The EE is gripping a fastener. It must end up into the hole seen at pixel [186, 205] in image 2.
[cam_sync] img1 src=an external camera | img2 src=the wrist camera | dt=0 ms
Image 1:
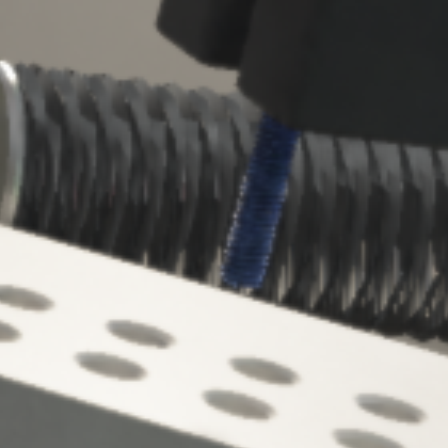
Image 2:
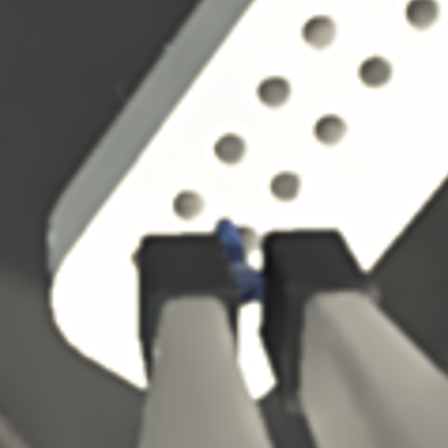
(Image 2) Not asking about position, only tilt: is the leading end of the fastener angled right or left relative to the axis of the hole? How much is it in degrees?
1.2° right
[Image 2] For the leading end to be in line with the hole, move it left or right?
Left
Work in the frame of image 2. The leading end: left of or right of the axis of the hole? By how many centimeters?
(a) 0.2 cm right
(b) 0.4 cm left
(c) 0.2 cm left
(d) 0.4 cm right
d
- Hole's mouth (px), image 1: (238, 404)
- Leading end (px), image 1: (239, 281)
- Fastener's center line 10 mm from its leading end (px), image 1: (275, 144)
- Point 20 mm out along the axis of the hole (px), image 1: (308, 126)
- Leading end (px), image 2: (224, 225)
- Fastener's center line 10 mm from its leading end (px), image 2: (234, 258)
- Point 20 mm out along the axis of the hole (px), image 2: (207, 270)
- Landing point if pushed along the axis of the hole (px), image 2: (215, 203)
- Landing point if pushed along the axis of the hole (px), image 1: (214, 383)
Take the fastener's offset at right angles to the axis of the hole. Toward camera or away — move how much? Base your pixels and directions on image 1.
3 mm toward the camera.
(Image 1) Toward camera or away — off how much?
3 mm away from the camera.
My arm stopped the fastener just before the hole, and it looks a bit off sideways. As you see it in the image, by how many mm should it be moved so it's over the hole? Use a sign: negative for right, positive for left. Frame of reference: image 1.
-2 mm
